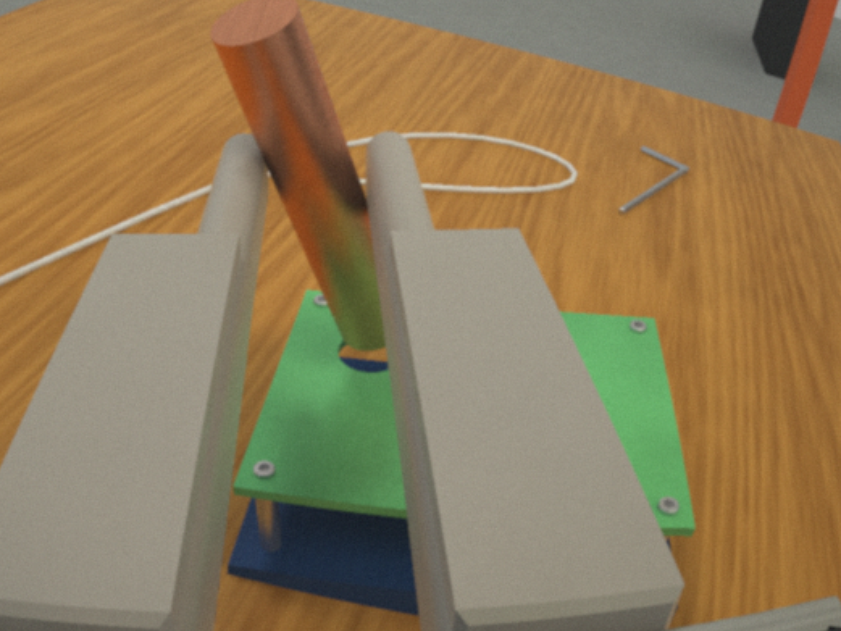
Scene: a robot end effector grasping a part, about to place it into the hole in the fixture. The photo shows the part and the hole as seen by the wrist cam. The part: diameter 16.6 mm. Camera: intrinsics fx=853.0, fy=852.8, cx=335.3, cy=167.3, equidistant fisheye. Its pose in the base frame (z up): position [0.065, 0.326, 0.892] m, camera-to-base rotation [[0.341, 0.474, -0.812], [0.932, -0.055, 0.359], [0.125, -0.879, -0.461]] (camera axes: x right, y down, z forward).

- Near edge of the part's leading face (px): [375, 350]
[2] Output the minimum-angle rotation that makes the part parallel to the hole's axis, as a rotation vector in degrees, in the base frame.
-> [-19, -7, -2]
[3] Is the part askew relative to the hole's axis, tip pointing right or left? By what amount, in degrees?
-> Right, 15°
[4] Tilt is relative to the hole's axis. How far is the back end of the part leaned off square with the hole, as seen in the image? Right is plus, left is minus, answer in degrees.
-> -15°
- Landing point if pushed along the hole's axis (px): [372, 359]
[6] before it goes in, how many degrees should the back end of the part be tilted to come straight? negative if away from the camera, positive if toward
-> -14°
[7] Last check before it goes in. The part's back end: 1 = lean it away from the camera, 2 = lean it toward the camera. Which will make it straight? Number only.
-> 1
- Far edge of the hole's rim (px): [371, 331]
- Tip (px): [373, 323]
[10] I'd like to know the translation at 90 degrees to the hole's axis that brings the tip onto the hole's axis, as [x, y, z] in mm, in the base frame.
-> [-3.3, 1.0, -0.1]
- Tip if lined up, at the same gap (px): [372, 315]
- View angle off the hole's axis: 51°
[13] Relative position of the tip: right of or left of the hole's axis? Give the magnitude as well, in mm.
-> 0 mm
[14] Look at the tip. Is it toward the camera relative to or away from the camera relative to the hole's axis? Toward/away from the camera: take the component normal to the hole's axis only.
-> Toward
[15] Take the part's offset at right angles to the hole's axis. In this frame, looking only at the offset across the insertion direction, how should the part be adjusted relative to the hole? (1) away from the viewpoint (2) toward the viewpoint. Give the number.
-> 1
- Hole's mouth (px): [371, 351]
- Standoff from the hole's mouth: 11 mm
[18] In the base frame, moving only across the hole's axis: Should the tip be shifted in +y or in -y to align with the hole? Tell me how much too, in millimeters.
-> +y, 1 mm
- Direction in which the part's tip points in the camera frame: [0.27, 0.74, 0.61]
